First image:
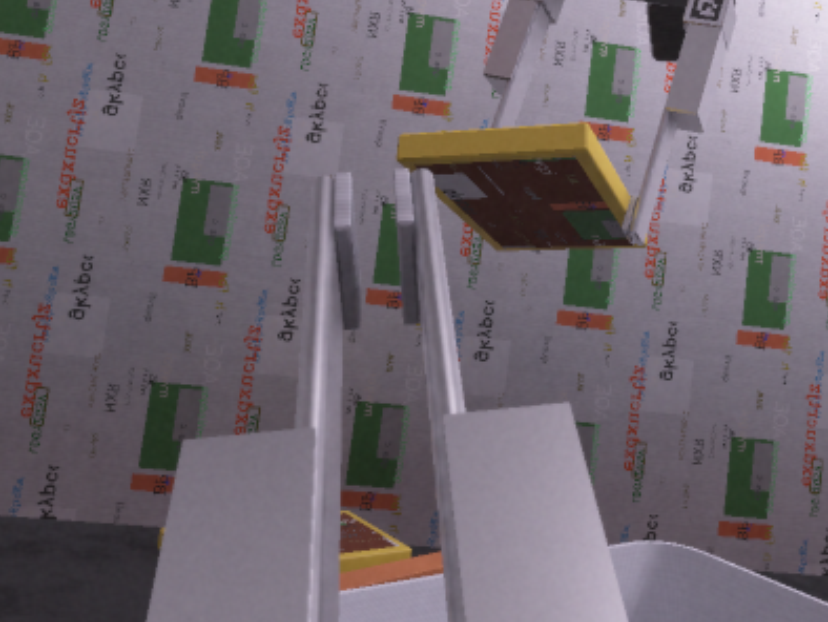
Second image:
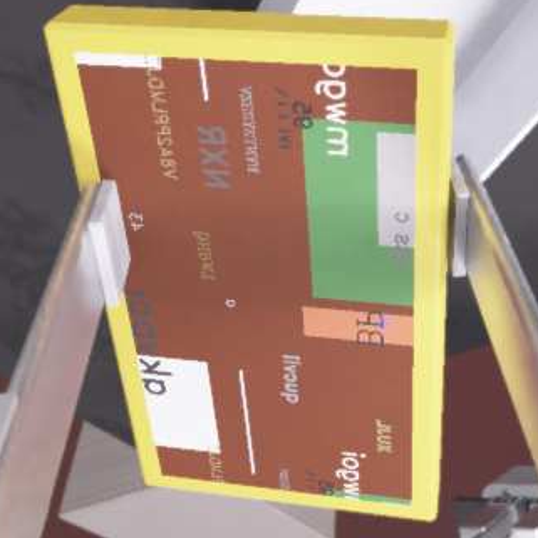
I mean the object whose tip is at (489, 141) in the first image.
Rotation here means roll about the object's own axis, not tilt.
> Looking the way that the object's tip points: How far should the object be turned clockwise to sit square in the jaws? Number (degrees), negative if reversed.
-15
